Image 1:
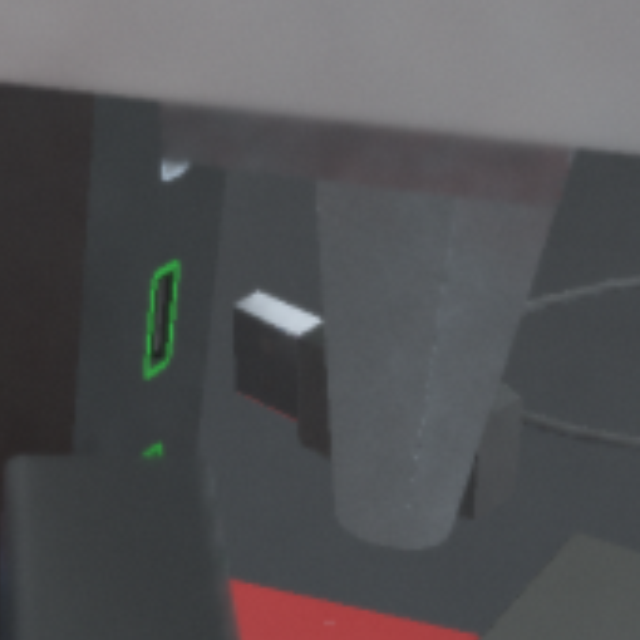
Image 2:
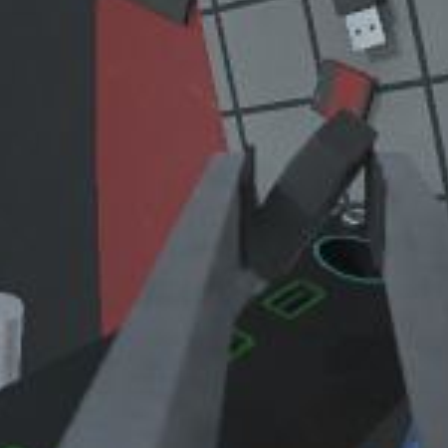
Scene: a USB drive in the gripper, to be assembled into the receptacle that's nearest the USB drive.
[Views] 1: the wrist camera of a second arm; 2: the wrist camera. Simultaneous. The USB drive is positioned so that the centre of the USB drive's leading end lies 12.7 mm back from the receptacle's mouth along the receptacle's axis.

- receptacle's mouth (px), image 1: [161, 319]
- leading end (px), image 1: [246, 341]
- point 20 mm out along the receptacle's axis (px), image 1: [308, 360]
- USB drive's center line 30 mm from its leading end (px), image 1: [446, 435]
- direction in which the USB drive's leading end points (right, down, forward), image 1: [-0.61, -0.43, 0.67]
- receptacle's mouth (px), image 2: [218, 348]
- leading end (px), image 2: [237, 298]
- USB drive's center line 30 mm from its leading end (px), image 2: [325, 168]
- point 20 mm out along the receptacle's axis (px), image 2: [240, 253]
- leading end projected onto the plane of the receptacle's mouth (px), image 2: [223, 357]
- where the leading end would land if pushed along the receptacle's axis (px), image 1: [153, 315]
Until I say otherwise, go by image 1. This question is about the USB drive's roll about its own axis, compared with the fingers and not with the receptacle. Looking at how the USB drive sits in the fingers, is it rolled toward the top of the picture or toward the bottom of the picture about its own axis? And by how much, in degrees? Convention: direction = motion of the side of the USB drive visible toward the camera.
up, 25°
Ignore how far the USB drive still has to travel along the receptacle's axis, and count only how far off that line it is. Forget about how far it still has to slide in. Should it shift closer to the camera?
No
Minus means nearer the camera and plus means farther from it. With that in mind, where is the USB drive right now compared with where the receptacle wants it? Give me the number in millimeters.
-3 mm
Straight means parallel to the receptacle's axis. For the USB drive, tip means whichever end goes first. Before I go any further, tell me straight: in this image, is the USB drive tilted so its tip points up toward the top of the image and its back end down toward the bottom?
Yes
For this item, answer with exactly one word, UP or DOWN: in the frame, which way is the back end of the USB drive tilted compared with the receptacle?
DOWN
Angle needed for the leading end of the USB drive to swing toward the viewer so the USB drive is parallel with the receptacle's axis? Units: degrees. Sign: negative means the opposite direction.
16
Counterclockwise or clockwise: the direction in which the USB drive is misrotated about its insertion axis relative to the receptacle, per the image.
counterclockwise
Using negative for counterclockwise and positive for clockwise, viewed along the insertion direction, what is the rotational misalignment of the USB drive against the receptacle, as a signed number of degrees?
-12°
